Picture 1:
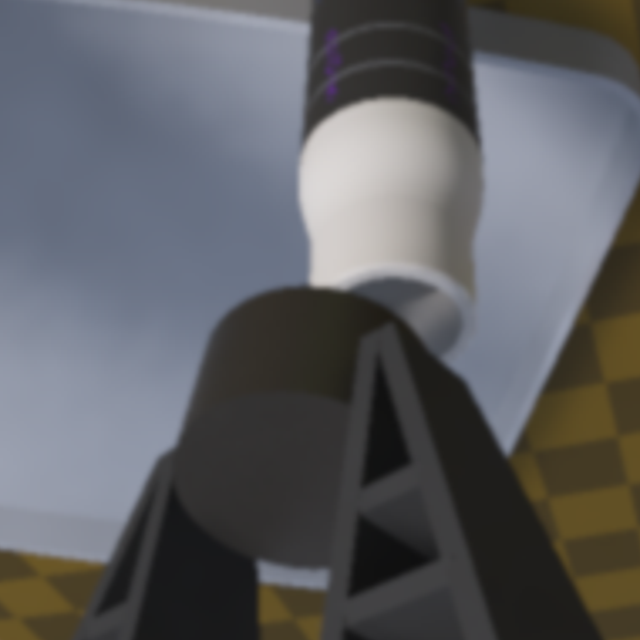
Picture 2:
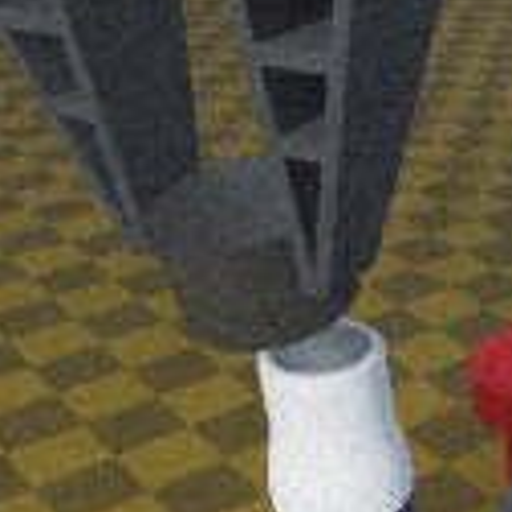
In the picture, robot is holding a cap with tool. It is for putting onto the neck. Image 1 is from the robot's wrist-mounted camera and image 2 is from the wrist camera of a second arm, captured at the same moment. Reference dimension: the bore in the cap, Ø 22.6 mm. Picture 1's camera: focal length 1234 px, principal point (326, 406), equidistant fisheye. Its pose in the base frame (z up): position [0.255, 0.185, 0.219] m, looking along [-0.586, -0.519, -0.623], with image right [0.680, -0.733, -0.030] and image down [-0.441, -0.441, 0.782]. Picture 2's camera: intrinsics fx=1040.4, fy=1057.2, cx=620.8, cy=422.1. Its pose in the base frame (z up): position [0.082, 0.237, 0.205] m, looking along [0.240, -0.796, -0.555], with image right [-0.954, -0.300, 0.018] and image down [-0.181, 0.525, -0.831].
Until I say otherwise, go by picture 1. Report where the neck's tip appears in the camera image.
(393, 325)
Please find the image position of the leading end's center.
(319, 377)
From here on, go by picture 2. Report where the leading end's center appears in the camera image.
(274, 299)
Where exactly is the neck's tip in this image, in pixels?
(321, 347)
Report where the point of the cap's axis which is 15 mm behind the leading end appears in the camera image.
(243, 213)
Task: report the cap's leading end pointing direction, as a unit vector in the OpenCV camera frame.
[0.07, 0.74, 0.67]
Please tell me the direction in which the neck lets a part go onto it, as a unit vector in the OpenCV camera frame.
[-0.02, 0.83, 0.56]
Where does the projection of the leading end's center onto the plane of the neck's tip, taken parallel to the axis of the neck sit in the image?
(289, 381)
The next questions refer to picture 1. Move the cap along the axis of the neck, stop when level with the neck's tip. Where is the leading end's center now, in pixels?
(323, 284)
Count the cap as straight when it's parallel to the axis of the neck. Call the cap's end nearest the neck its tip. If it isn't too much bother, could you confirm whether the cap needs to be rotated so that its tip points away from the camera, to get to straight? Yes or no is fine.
No
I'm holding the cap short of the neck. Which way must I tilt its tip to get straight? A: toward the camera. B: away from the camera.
A
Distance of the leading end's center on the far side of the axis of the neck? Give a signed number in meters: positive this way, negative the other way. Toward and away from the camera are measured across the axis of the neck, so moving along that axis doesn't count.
-0.0070
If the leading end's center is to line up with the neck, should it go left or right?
right
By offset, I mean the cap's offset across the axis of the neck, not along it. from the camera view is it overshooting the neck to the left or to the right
to the left
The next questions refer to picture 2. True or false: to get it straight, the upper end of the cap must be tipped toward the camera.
False
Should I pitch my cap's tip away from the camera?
No.
